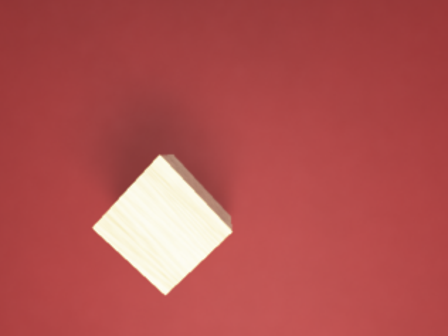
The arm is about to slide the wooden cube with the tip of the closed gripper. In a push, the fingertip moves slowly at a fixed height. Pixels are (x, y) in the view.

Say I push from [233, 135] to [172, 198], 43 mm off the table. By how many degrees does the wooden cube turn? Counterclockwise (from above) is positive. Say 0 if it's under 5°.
20
